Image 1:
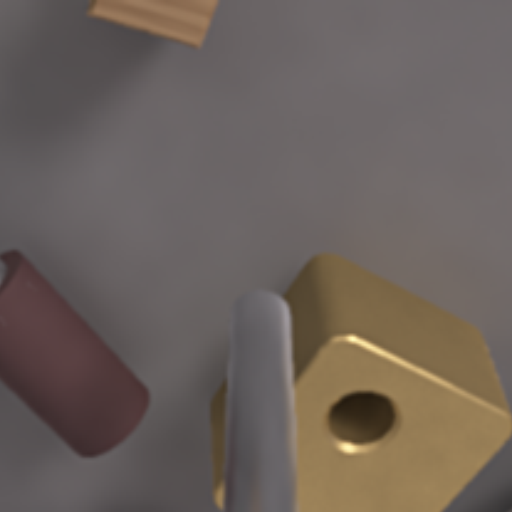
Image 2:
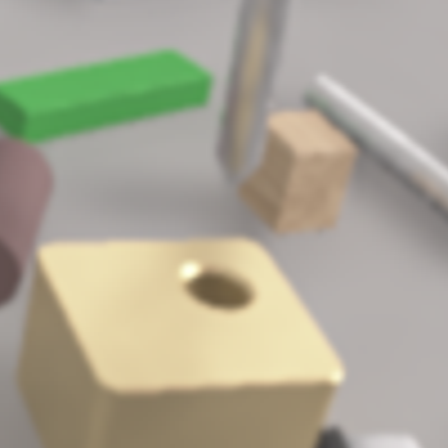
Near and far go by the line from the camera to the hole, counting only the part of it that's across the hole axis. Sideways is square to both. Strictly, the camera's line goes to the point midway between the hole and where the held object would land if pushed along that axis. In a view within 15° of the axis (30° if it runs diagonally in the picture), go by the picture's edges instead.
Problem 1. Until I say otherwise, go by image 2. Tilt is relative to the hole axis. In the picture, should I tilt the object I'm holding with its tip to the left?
Yes

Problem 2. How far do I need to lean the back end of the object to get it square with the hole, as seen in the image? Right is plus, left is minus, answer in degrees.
1.8°

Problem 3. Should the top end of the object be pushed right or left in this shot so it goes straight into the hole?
Right.

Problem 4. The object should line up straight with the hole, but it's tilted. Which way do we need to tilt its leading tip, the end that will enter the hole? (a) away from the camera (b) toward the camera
a

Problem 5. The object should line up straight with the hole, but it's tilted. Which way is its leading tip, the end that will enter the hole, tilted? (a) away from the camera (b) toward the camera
b

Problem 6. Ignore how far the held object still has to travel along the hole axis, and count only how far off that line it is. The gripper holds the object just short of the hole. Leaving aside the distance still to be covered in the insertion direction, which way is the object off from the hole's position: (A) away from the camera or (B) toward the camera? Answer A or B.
A

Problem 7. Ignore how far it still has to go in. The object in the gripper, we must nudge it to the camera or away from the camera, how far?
To the camera, 33 mm.

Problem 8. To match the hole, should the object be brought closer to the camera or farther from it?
Closer
